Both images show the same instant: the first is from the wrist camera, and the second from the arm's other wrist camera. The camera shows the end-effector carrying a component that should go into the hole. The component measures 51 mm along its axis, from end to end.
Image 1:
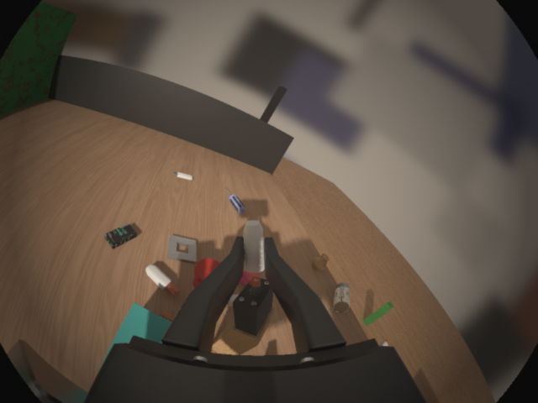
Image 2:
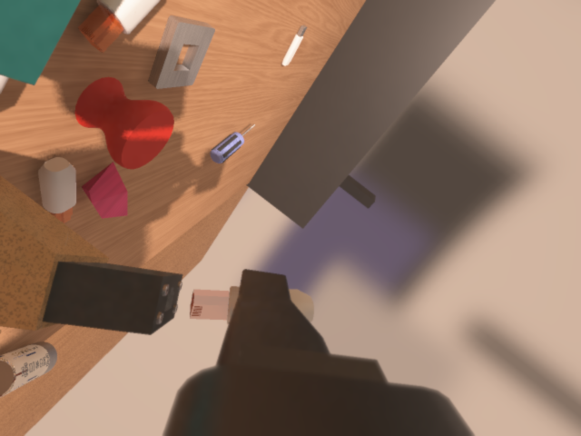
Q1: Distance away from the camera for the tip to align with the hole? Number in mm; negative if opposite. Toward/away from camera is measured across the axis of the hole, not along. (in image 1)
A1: -0.2
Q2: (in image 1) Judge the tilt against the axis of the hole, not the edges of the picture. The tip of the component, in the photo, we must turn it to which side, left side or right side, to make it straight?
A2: left
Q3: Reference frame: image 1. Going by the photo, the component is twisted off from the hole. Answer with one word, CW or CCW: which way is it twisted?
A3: CCW
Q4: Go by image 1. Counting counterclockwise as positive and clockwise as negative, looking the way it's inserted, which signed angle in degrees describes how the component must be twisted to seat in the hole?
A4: -24.3°
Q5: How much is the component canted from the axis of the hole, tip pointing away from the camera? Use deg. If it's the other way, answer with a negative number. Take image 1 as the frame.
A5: -3.8
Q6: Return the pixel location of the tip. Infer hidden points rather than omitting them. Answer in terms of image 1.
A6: (256, 282)
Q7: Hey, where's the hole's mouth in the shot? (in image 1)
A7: (256, 290)
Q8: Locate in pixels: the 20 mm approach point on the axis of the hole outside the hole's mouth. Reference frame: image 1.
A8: (256, 272)
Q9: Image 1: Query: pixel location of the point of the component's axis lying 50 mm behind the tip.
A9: (252, 224)
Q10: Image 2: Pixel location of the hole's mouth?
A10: (169, 301)
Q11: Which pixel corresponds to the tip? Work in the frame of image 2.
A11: (192, 303)
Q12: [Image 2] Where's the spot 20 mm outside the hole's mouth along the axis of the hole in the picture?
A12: (218, 307)
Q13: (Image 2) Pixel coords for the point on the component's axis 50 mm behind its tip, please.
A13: (308, 308)
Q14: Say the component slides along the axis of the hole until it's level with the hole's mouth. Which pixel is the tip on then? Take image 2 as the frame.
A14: (169, 300)
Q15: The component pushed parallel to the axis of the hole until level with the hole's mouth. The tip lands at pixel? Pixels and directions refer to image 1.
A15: (256, 290)
